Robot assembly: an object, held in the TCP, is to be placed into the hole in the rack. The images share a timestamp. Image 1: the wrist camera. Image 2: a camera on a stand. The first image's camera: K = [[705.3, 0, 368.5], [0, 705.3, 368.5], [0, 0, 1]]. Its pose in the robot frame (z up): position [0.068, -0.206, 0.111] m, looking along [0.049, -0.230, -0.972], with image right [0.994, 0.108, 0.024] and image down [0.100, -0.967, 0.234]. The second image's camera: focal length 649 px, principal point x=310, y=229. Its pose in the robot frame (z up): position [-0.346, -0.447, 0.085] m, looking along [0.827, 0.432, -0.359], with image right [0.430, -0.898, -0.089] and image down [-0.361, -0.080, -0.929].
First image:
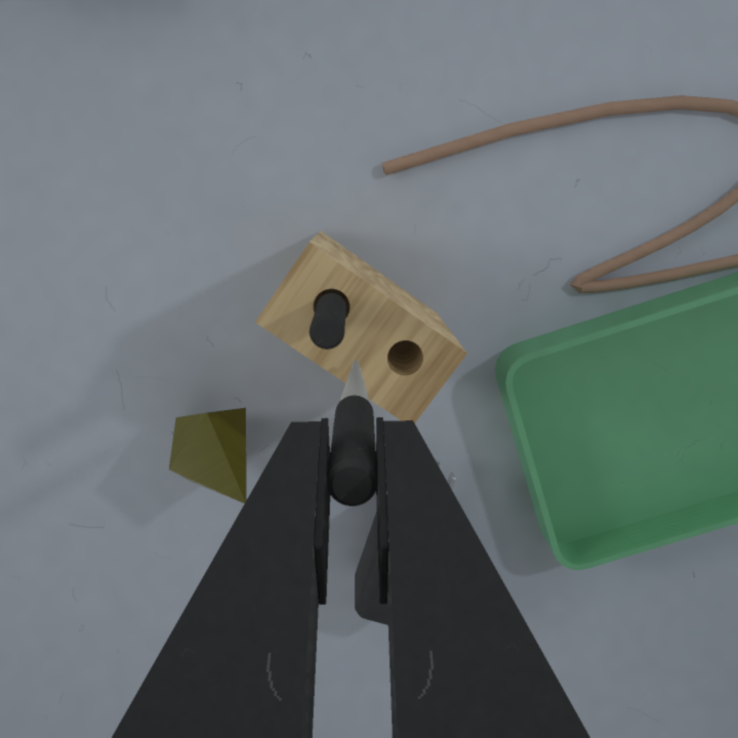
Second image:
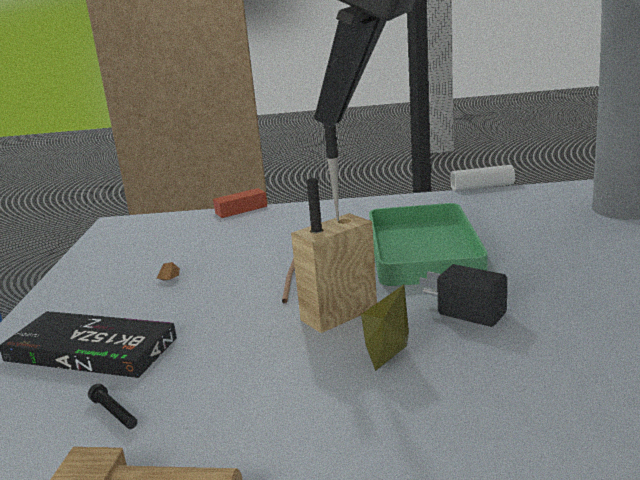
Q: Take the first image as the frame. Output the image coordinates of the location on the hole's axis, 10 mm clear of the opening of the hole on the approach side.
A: x=407, y=365
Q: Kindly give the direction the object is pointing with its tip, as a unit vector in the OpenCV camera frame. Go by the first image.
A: [-0.01, -0.23, 0.97]
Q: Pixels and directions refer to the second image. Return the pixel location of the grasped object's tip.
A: x=337, y=220
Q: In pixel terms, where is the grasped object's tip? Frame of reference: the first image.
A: x=355, y=362
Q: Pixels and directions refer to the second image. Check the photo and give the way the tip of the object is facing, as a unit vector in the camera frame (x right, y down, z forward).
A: [0.09, 0.92, 0.37]
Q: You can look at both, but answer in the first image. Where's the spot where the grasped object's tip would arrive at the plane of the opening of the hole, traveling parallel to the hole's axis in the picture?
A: x=355, y=357
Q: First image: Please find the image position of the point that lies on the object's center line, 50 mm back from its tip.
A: x=354, y=412
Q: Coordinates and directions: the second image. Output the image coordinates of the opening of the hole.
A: x=344, y=221
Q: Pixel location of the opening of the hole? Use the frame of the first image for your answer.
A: x=405, y=358
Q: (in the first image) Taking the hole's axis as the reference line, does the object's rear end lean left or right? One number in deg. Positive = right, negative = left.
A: -1
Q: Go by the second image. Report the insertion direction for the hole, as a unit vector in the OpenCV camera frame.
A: [0.09, 0.93, 0.36]
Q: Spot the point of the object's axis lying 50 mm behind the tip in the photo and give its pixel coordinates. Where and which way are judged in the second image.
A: x=332, y=157
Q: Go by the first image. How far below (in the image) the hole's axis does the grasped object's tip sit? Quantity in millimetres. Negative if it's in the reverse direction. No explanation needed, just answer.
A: 0
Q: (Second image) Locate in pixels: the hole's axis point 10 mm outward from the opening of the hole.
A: x=343, y=209
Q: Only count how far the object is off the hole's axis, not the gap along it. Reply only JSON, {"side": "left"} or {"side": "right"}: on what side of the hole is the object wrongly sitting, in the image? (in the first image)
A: {"side": "left"}
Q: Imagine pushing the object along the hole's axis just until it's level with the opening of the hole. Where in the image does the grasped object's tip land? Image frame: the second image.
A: x=338, y=228
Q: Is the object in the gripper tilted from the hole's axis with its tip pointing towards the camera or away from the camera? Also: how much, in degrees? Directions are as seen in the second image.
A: away, 1 degree
